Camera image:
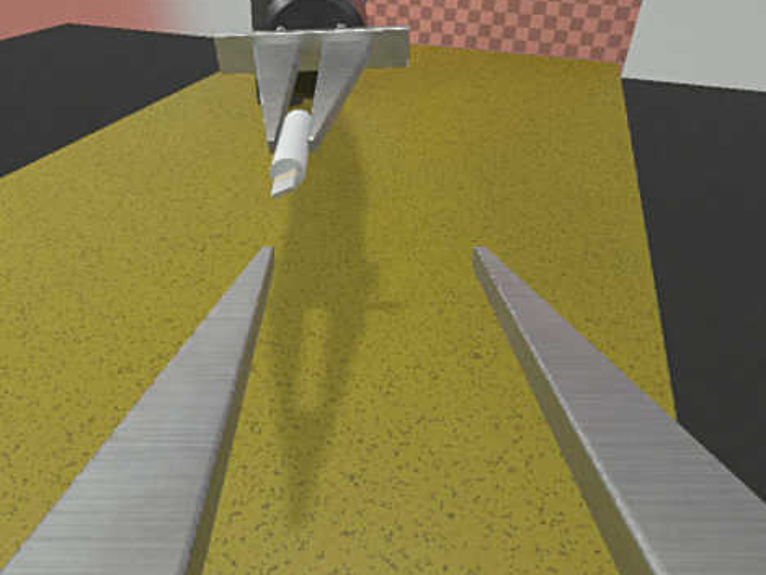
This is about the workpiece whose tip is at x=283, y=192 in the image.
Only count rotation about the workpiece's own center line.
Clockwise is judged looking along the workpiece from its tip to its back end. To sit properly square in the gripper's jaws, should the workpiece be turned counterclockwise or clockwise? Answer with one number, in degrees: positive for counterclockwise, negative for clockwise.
-23
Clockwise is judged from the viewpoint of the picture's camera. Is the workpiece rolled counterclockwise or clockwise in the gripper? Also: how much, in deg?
Counterclockwise, 23°
